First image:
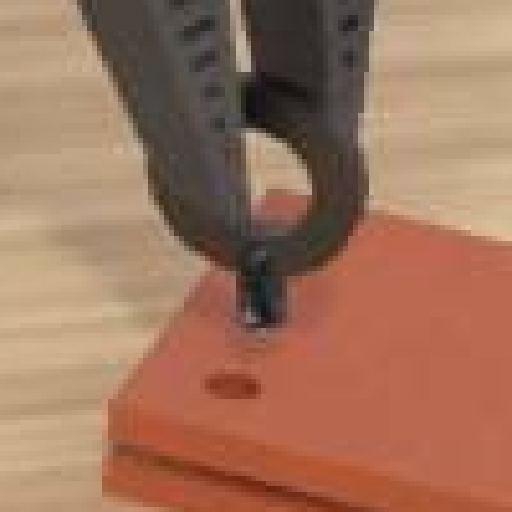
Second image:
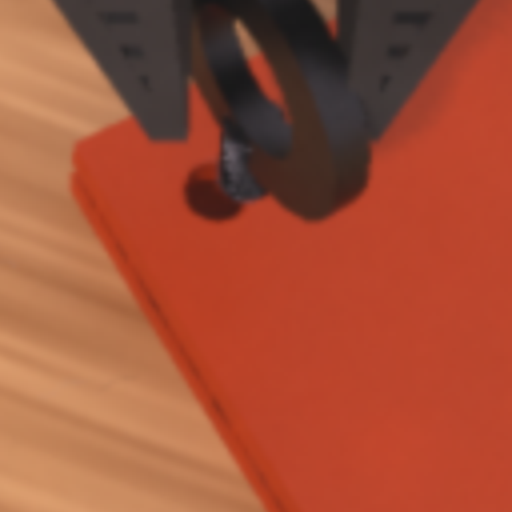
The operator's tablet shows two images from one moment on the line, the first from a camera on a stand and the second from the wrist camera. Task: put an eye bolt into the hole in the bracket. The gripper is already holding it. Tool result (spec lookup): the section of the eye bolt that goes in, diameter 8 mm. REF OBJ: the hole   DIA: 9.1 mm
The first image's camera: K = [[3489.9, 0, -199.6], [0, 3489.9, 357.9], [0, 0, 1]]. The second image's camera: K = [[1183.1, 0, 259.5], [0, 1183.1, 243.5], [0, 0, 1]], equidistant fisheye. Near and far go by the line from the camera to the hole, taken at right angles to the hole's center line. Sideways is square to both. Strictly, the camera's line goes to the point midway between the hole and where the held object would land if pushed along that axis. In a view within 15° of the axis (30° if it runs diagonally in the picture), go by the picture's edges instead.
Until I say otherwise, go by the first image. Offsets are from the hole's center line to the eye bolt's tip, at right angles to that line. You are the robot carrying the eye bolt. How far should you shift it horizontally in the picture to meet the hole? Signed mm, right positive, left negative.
-4 mm

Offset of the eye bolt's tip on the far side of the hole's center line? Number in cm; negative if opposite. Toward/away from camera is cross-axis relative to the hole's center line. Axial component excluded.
-0.1

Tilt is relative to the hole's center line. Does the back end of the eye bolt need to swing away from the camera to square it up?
Yes

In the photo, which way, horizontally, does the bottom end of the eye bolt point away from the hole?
Right
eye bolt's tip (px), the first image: (262, 319)
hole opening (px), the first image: (232, 383)
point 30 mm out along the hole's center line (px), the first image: (247, 222)
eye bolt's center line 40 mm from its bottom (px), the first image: (254, 99)
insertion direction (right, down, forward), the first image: [-0.01, 0.85, 0.53]
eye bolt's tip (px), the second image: (247, 176)
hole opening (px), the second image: (216, 189)
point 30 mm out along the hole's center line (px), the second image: (255, 94)
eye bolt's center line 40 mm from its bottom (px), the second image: (272, 4)
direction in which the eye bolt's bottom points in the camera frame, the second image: [-0.07, 0.38, 0.92]
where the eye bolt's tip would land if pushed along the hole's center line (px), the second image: (230, 212)
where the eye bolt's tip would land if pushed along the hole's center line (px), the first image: (255, 389)

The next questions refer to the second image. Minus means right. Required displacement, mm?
3 mm

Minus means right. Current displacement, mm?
-3 mm
